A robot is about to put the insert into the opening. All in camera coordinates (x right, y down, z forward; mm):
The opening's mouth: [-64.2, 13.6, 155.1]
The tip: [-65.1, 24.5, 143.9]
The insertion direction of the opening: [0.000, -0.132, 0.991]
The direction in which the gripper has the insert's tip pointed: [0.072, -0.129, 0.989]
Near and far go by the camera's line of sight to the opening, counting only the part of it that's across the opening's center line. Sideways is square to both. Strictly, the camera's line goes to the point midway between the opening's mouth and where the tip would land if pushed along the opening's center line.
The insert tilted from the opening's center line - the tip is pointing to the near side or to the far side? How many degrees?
3° to the near side

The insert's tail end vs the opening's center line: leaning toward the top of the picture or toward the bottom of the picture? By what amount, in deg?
2° up

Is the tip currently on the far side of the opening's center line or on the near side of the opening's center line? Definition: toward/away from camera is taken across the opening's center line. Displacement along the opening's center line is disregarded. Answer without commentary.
Far side

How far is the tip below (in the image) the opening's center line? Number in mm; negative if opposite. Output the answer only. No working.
7.6
